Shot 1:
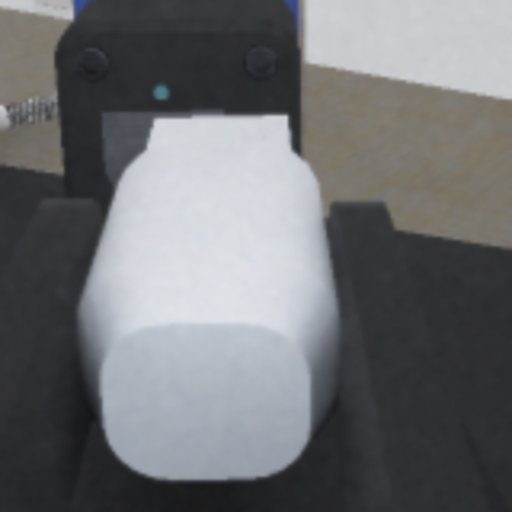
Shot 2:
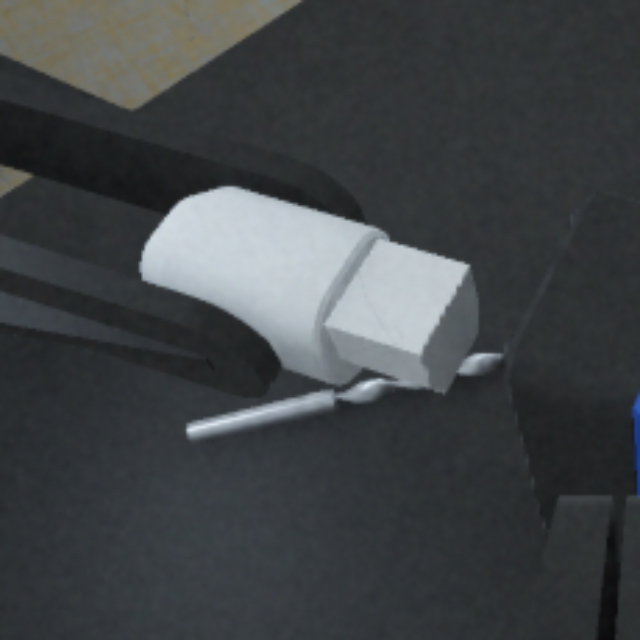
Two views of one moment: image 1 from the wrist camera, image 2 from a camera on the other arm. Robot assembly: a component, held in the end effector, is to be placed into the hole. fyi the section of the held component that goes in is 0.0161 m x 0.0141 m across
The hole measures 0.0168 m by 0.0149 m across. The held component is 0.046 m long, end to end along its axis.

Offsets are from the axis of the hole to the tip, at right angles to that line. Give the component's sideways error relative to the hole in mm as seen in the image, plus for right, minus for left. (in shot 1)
+7.8 mm
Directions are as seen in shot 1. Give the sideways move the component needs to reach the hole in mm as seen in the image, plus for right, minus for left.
-7.8 mm
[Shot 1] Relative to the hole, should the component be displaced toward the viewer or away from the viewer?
Away from the viewer
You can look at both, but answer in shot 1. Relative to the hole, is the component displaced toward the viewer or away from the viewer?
Toward the viewer
